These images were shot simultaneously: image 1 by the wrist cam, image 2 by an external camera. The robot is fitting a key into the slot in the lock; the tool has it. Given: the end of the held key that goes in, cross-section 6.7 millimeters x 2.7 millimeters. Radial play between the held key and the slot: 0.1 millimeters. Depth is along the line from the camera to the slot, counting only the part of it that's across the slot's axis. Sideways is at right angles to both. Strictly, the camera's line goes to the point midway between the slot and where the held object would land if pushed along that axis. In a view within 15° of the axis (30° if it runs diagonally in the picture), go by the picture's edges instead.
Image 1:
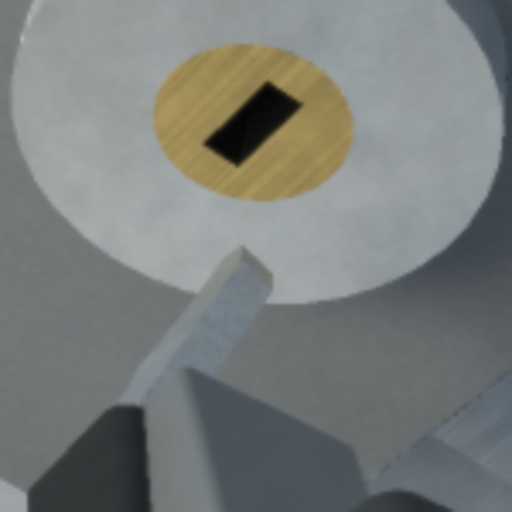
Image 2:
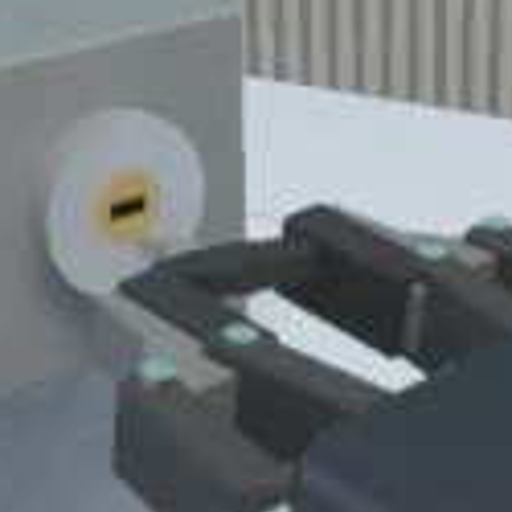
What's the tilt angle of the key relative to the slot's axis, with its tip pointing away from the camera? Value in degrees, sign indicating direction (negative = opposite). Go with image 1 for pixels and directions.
-4
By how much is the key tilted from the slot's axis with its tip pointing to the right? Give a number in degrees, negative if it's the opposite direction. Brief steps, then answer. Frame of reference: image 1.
Tip at (248, 265)
10 mm back along its center line: (174, 371)
If it were straight, that would be at (228, 379)
The difference has a component of 54.9 px to the left
At about 16.99 px/mm, that's 54.9 / 16.99 = 3.2 mm
Its tail end leans asin(3.2 / 10) = 19° that way, so its tip points to the right
Answer: +19
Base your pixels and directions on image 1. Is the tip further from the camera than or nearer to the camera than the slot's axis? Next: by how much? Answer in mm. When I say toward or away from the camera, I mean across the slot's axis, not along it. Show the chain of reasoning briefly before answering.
Image 1: tip at (248, 265), slot at (252, 124)
Image 2: tip at (145, 244), slot at (127, 207)
Let g be the gap along the axis, d the offset away from image 1's camera, and s the offset to the right in image 1
s ≈ 1.4 mm
In image 1 it looks 8.6 mm out along the axis: 0.64 g + 0.77 d - 0.01 s = 8.6
In image 2 it looks 5.1 mm out along the axis: 0.63 g - 0.34 d + 0.7 s = 5.1
Solving: g = 8.7 mm, d = 4.0 mm
Answer: Further, 4.0 mm
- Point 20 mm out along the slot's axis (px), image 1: (211, 344)
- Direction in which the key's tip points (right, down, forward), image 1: [0.50, -0.63, 0.59]
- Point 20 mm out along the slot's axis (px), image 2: (200, 243)
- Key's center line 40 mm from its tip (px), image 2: (244, 271)
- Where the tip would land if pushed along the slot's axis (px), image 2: (114, 229)
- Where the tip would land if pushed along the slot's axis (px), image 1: (265, 174)
